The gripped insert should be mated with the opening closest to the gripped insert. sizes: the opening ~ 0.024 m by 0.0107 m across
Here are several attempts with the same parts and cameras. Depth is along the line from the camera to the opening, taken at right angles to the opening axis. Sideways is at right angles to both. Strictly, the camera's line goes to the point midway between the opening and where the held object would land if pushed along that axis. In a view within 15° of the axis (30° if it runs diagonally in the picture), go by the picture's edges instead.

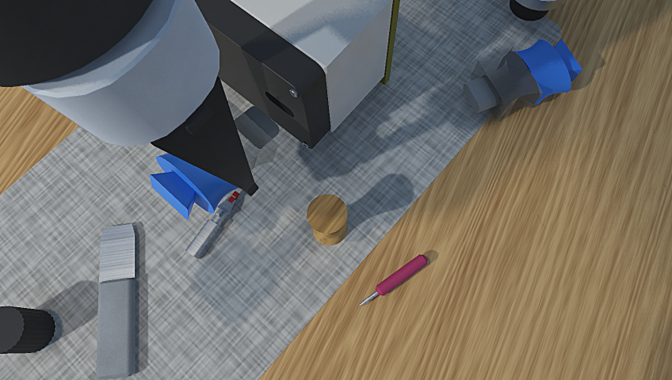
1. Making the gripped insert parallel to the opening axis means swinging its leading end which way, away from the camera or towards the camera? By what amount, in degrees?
15° towards
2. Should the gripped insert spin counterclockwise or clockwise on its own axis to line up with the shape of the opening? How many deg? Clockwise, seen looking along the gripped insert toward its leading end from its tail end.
10° counterclockwise
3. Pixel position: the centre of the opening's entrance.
[279, 104]

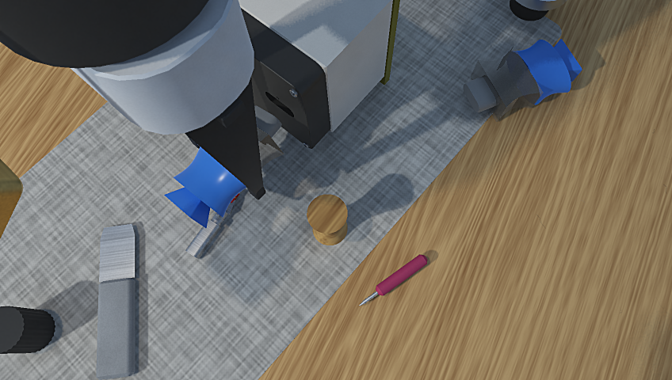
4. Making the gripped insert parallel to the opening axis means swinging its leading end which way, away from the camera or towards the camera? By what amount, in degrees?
2° away
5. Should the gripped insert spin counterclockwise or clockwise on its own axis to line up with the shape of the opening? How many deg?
17° clockwise
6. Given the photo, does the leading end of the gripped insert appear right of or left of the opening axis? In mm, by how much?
0.5 mm left
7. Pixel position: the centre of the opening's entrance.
[279, 104]

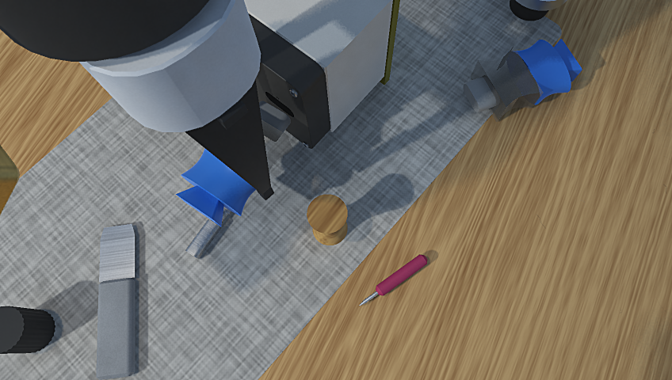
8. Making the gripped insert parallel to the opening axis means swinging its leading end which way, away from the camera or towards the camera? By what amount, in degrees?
3° towards
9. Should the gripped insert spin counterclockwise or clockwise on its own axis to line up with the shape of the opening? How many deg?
2° clockwise
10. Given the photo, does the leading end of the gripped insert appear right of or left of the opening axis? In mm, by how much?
1.3 mm right
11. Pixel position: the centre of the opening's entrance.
[279, 104]

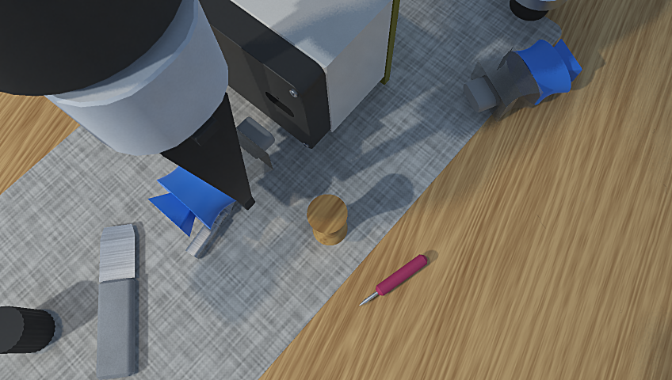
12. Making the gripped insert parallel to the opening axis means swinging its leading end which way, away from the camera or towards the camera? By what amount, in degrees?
3° towards
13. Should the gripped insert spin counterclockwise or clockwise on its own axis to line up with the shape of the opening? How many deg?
1° clockwise
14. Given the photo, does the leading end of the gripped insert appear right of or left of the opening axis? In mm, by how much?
2.4 mm right
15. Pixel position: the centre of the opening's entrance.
[279, 104]

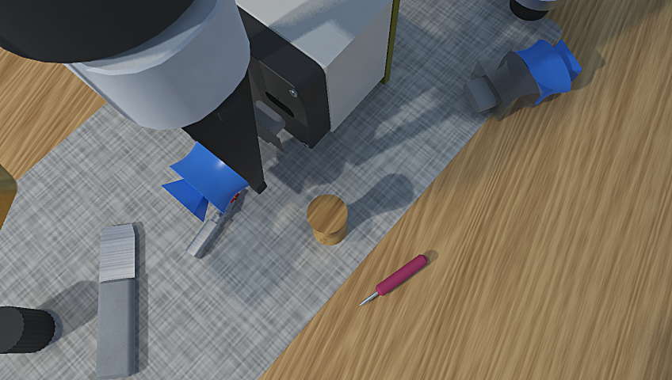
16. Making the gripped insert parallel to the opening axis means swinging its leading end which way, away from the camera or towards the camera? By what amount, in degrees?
0°
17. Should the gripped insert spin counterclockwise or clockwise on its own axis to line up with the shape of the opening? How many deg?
0°
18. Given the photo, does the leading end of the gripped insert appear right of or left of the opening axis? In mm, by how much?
0.0 mm
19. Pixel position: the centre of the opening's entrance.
[279, 104]

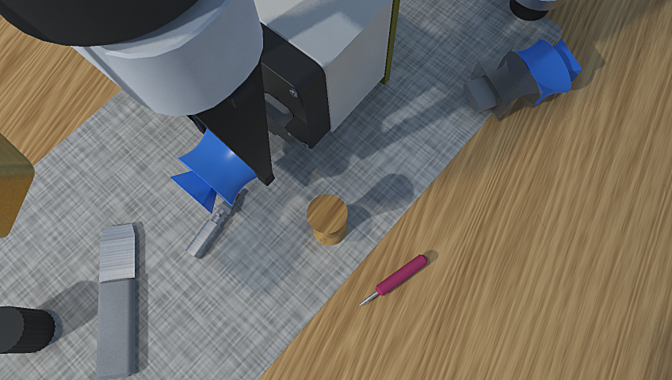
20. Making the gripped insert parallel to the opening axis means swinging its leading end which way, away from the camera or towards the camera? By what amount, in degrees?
0°
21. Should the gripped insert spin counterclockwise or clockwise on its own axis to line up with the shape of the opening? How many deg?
0°
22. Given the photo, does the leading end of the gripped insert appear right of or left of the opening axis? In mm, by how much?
0.0 mm
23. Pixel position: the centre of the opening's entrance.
[279, 104]

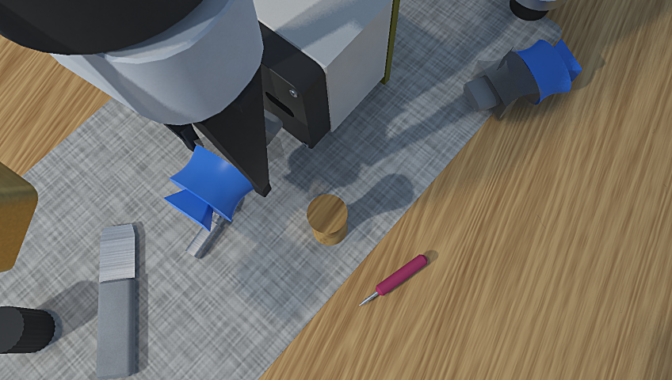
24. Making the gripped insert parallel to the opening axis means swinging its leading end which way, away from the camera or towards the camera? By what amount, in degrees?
5° towards
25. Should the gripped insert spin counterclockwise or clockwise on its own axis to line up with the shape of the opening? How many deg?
0°
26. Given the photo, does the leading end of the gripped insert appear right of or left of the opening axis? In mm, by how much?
1.0 mm left
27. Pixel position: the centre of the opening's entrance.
[279, 104]

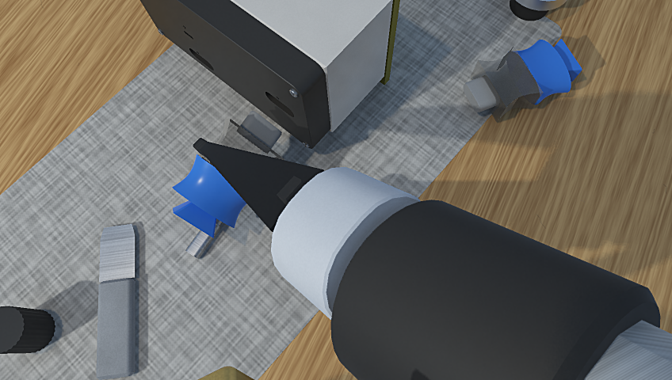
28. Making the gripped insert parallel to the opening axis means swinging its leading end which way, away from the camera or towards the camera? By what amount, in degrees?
7° away
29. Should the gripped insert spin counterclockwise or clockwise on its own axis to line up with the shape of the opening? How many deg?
34° counterclockwise
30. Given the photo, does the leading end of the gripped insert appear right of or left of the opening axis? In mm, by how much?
1.9 mm right
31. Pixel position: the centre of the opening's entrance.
[279, 104]
